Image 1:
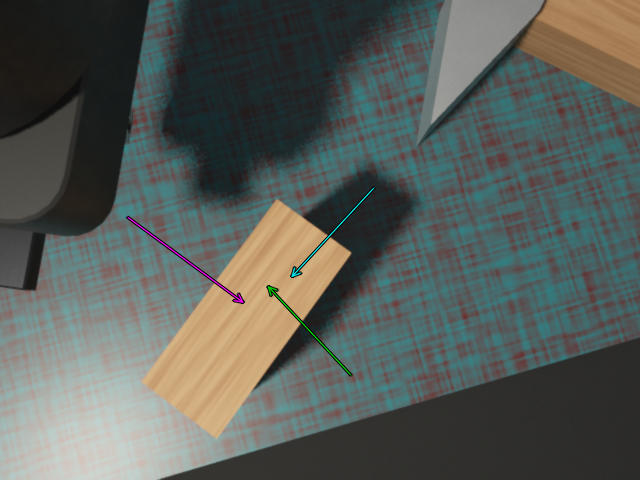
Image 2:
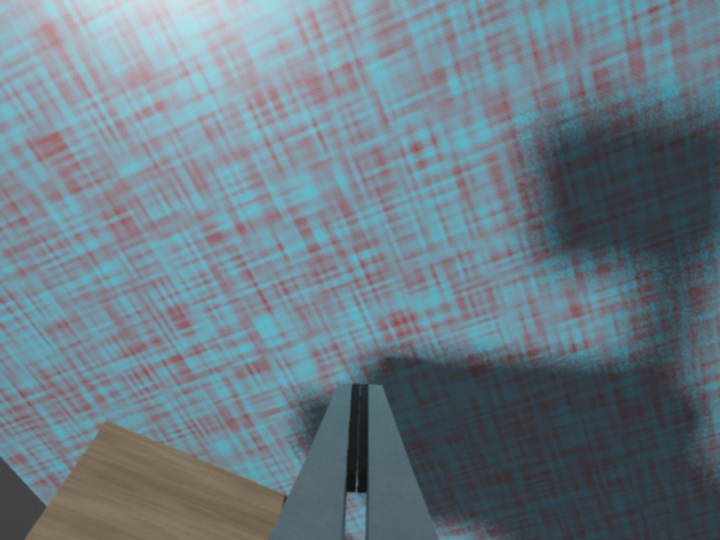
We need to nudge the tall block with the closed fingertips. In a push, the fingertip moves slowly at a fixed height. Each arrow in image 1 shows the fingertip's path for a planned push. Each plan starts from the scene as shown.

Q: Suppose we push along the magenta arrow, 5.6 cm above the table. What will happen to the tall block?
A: It starts to tip over.

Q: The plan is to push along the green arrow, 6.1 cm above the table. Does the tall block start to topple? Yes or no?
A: Yes

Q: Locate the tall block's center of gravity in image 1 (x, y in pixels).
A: [260, 312]
